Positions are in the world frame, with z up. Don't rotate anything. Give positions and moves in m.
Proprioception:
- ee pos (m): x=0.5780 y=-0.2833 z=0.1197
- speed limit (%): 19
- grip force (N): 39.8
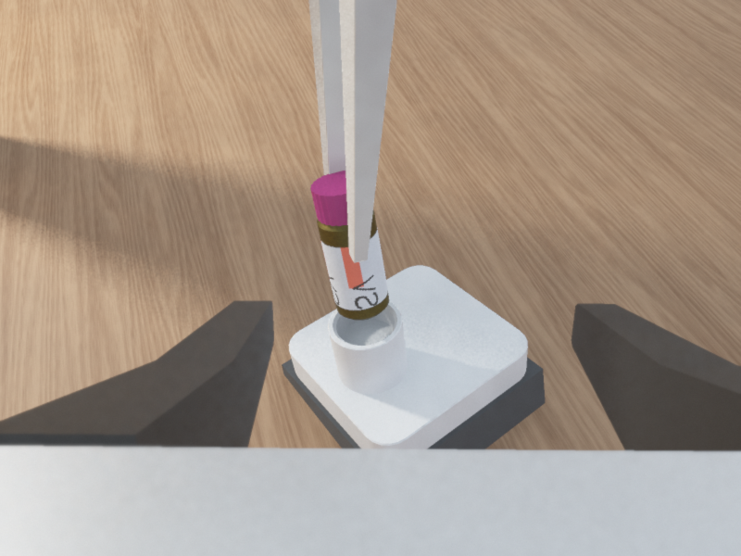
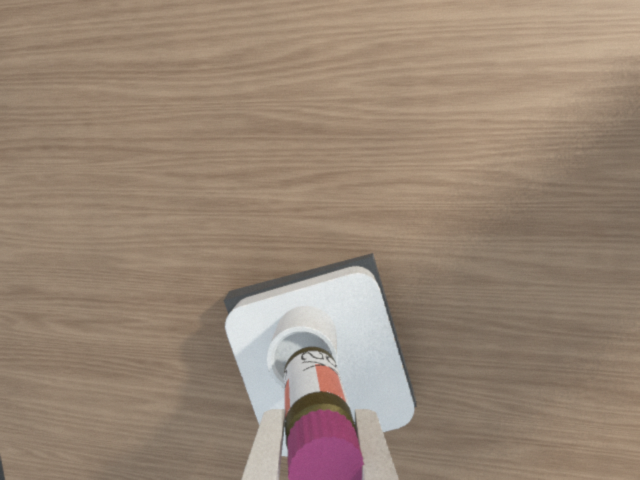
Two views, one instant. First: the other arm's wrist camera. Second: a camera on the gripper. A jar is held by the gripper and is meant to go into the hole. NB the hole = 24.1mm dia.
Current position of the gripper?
x=0.5780 y=-0.2833 z=0.1197
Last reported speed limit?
19%
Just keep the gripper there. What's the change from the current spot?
x=0.0000 y=0.0000 z=0.0000
